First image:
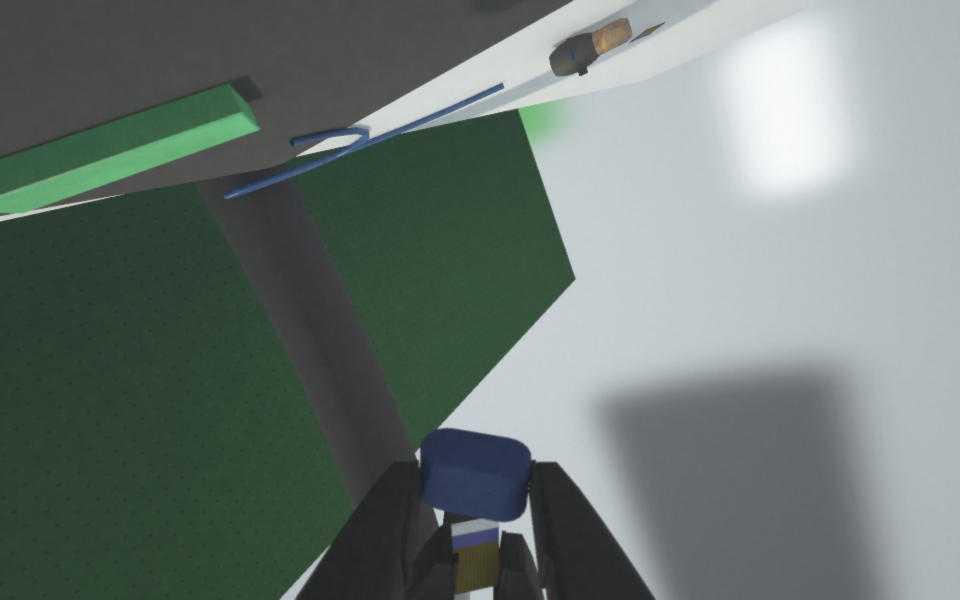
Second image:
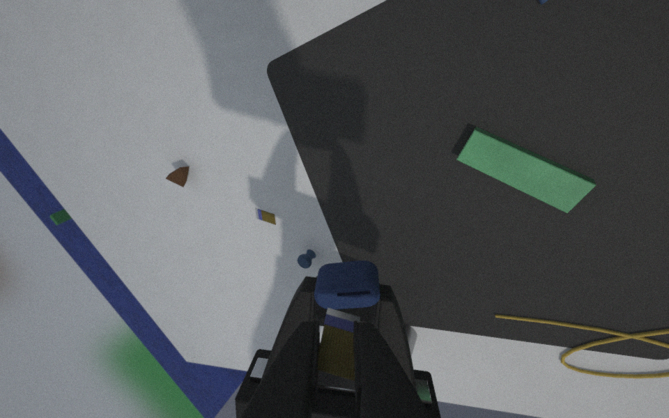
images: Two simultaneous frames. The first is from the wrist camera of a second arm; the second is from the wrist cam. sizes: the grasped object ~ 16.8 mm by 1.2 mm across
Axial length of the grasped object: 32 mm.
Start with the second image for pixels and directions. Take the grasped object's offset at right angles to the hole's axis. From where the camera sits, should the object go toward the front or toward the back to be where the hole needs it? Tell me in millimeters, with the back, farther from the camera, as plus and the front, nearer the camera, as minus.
-1.7 mm
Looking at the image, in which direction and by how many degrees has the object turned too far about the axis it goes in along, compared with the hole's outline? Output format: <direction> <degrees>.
clockwise 24.4
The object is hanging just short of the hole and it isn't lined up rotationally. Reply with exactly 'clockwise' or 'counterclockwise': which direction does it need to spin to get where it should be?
counterclockwise
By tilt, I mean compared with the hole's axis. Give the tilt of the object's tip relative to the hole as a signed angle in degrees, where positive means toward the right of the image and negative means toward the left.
+3.6°
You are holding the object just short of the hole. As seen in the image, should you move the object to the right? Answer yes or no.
Yes
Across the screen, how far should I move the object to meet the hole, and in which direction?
4.6 mm to the right
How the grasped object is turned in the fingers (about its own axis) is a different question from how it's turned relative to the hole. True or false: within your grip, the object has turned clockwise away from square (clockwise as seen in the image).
True
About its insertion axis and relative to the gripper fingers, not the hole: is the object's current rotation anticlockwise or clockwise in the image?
clockwise
